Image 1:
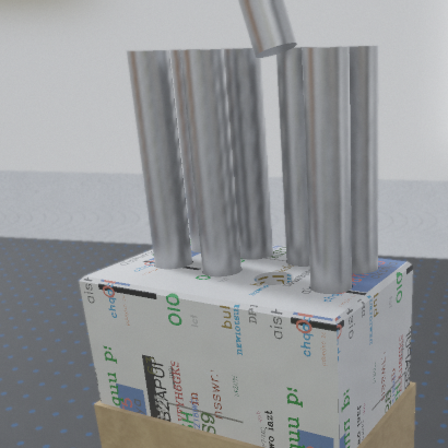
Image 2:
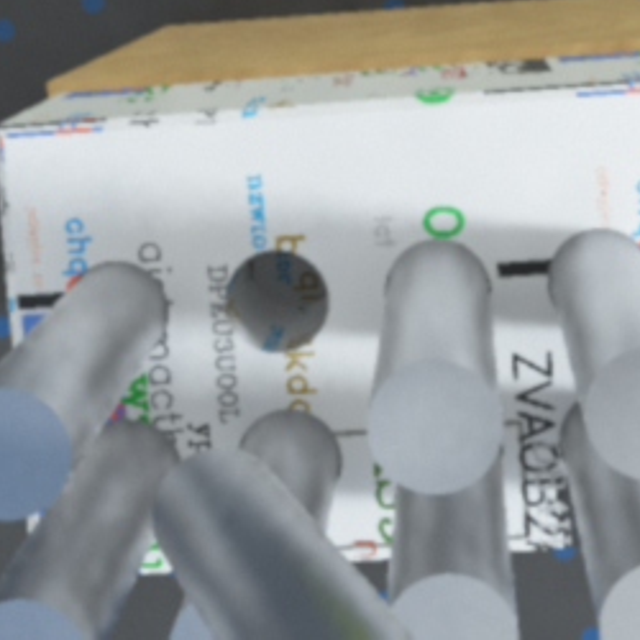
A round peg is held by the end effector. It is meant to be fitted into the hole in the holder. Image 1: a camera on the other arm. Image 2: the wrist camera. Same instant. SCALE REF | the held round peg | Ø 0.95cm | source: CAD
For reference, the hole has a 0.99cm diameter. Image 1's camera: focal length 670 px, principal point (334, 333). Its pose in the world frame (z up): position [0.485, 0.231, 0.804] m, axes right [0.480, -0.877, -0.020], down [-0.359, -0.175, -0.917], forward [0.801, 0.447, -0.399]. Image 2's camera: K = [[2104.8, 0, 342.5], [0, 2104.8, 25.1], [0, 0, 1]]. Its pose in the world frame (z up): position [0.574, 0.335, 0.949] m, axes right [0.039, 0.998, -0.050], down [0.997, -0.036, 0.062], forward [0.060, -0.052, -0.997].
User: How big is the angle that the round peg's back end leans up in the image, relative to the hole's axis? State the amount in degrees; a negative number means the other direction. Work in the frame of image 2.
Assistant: 0

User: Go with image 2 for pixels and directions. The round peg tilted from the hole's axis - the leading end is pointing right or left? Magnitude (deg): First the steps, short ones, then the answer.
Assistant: Leading end at (218, 513)
20 mm back along its center line: (283, 604)
If it were straight, that would be at (182, 609)
The difference has a component of 99.6 px right
At about 16.2 px/mm, that's 99.6 / 16.2 = 6.1 mm
Its back end leans asin(6.1 / 20) = 18° that way, so its leading end points left
=> 18 degrees left

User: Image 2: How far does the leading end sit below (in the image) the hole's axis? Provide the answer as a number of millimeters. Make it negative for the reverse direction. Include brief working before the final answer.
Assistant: Leading end at (218, 513), hole at (276, 301)
Gap along the axis ≈ 50.3 mm
Pushed straight in, it lands at (276, 357)
Its miss has a component of 56.1 px down in the image
Scale that way ≈ 10.46 px/mm
Offset = 56.1 / 10.46 = 5.4 mm
=> +5.4

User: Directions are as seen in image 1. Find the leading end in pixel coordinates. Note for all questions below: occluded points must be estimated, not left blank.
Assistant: (276, 50)

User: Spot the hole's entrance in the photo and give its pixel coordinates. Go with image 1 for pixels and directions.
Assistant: (274, 278)

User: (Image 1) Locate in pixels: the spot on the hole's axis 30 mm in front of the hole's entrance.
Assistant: (267, 150)

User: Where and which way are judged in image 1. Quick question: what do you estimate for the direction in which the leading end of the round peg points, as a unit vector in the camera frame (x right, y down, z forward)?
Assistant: [0.29, 0.93, 0.24]

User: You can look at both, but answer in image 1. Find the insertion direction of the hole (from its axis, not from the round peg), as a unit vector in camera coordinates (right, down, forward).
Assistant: [0.02, 0.92, 0.40]

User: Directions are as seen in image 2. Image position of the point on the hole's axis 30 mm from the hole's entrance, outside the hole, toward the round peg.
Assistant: (246, 373)

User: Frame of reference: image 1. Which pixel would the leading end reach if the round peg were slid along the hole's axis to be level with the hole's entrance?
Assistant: (287, 271)
